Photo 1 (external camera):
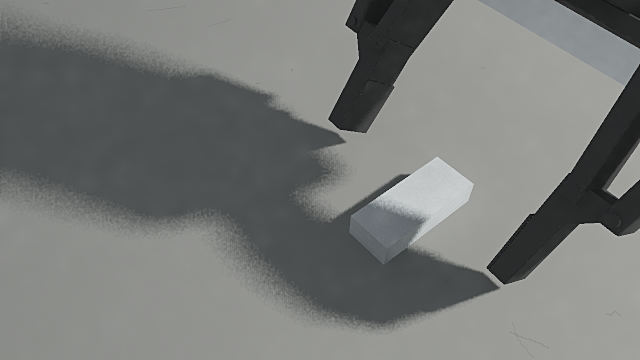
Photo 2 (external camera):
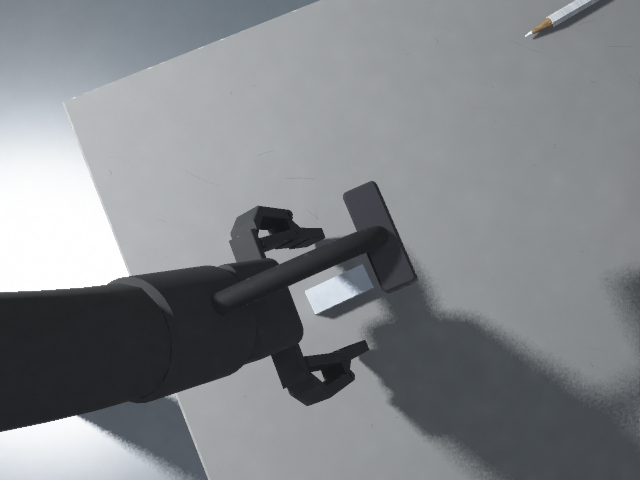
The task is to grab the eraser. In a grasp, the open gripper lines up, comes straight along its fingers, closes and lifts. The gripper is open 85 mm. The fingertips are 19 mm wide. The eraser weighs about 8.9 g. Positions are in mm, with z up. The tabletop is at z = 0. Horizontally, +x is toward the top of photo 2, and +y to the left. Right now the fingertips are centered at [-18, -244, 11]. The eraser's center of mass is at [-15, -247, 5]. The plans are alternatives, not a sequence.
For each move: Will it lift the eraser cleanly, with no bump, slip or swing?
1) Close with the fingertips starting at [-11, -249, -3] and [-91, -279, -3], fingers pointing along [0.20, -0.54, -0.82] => No.
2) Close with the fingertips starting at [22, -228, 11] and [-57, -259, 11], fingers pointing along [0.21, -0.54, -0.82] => Yes.
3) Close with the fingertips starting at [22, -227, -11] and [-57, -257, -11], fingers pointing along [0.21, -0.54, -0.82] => No.
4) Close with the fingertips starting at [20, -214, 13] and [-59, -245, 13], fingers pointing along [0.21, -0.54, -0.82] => Yes.
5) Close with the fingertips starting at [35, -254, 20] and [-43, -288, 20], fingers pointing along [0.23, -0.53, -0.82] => No.
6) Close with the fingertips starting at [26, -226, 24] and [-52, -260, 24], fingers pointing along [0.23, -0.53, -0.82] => No.
